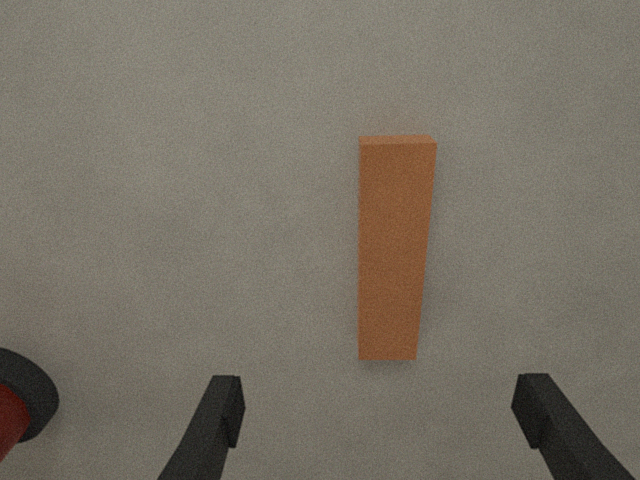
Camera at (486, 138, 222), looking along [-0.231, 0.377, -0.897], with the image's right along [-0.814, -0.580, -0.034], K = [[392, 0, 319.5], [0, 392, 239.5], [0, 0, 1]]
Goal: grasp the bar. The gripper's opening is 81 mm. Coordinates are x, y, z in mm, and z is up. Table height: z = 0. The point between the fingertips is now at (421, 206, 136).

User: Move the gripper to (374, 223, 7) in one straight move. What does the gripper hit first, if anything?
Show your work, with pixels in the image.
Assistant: Path of the gripper's tip: (376, 390) to (397, 281)
Height above the table: 136 mm to 7 mm
Nothing is in the way.
Answer: Nothing

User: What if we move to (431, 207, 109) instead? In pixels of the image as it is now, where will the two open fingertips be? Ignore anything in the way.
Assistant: (233, 324) and (460, 321)

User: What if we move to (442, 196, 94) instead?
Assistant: (231, 264) and (447, 260)

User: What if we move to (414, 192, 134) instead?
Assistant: (287, 371) and (565, 369)

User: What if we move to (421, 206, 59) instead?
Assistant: (276, 266) and (447, 263)

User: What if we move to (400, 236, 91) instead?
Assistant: (269, 372) and (452, 371)

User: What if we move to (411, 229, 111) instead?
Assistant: (248, 387) and (457, 386)

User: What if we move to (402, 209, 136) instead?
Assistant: (289, 423) and (548, 422)
